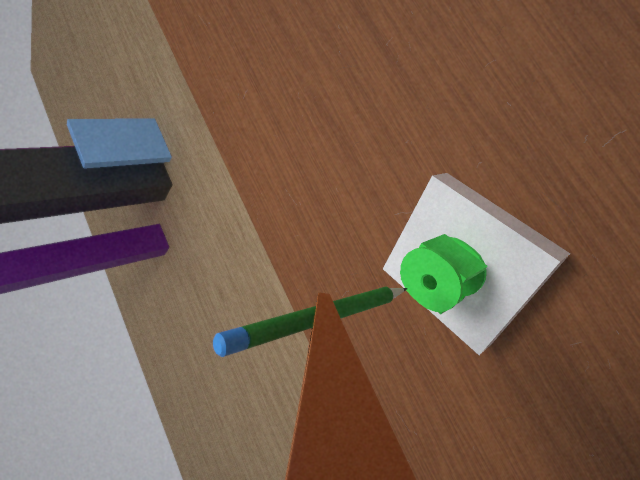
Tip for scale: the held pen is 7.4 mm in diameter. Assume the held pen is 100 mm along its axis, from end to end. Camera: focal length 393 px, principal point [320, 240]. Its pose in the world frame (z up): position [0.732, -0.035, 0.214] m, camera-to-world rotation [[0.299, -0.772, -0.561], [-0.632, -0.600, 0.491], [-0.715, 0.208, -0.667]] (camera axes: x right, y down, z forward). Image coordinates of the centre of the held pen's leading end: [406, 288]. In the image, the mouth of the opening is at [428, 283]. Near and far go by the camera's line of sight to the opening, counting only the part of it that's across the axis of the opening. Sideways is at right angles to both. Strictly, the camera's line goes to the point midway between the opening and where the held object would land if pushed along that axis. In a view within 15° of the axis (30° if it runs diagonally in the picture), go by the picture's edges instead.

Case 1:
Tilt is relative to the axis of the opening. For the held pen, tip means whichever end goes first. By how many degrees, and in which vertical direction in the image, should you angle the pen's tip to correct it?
6° up
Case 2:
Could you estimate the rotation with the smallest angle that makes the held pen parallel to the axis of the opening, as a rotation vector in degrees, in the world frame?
[4, -5, 0]
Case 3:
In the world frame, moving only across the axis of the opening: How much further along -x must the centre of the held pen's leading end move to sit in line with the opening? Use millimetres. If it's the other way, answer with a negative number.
1.8
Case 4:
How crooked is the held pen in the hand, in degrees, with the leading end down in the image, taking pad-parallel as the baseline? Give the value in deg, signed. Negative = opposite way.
6
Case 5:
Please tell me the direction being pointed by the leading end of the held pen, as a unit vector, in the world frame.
[-0.09, -0.08, -0.99]
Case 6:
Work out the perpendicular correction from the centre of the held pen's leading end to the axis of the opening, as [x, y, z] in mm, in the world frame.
[-1.8, -1.9, 0.0]
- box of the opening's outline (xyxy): [422, 275, 435, 290]
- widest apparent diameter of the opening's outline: 16 px
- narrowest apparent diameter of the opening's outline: 13 px
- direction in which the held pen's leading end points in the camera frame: [0.73, -0.09, 0.68]
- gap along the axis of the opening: 18.5 mm
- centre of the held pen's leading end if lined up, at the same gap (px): [408, 293]
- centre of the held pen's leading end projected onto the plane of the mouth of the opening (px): [427, 278]
